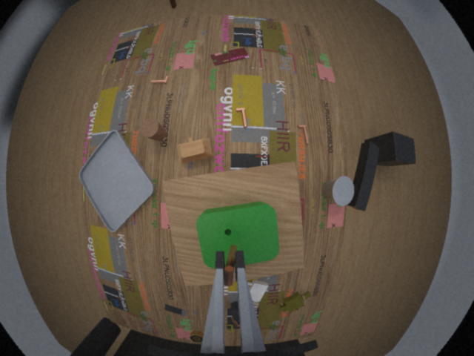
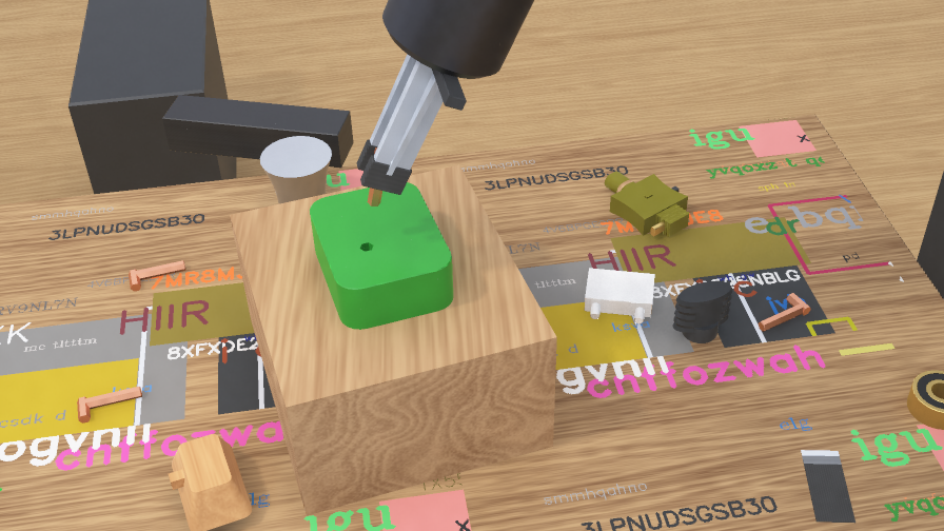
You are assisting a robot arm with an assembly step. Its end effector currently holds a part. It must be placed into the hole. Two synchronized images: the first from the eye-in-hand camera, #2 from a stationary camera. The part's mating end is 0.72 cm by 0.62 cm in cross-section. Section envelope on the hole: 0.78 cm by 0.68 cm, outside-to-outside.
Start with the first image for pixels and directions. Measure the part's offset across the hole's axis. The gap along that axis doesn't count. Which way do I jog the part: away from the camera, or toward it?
toward

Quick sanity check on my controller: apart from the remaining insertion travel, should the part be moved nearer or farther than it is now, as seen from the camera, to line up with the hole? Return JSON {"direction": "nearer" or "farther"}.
{"direction": "nearer"}

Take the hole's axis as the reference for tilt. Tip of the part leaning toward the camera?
Yes

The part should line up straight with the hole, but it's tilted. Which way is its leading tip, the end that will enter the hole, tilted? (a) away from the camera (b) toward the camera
b

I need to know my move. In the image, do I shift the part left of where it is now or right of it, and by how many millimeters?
Left of it, 5.1 mm

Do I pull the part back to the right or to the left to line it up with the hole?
left

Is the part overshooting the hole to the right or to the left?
right

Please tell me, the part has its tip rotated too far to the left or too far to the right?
Too far to the right.
